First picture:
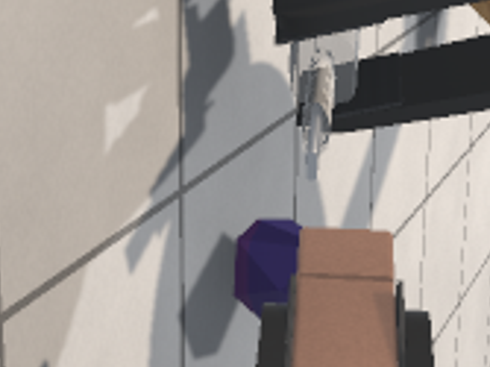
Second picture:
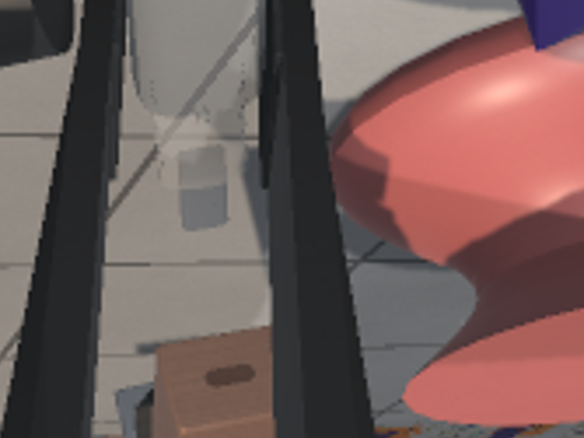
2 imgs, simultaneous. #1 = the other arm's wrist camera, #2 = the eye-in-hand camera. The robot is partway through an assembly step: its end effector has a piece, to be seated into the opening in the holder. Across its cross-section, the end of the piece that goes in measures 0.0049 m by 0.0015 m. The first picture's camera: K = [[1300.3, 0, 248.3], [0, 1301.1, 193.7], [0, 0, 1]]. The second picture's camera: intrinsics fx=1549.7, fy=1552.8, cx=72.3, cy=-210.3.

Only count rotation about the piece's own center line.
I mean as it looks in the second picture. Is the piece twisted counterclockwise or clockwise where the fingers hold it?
counterclockwise
